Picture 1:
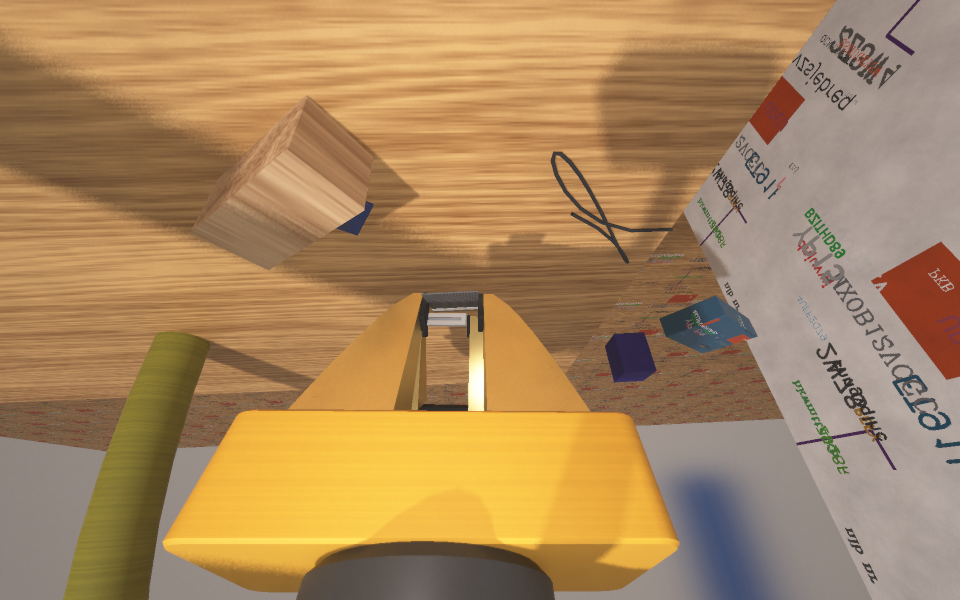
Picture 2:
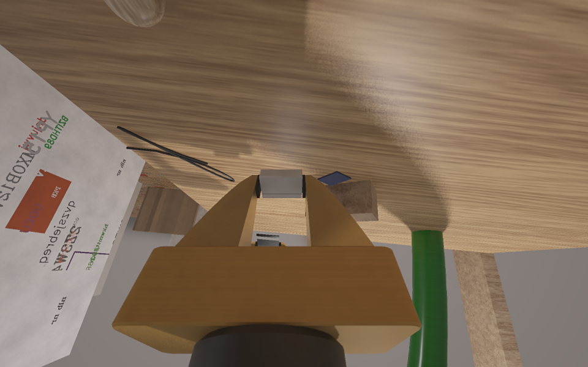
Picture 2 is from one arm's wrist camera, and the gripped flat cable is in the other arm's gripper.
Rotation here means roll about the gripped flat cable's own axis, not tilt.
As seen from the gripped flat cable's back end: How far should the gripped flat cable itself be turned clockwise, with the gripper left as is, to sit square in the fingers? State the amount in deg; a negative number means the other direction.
3

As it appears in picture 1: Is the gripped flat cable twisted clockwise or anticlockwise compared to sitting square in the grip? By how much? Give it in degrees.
Anticlockwise, 3°

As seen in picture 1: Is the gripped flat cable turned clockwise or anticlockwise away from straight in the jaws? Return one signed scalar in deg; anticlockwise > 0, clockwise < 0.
3

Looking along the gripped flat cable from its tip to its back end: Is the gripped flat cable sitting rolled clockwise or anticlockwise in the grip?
Clockwise
